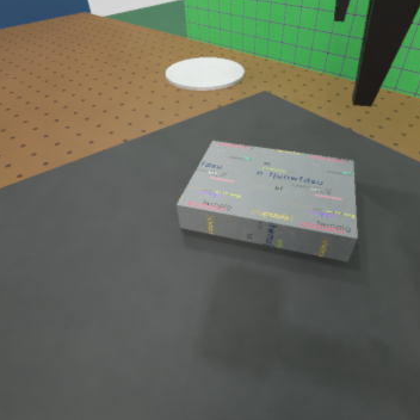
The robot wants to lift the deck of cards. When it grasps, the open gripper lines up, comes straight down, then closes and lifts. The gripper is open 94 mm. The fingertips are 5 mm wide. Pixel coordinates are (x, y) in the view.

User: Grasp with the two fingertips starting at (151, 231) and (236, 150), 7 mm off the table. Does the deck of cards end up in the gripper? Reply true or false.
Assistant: false
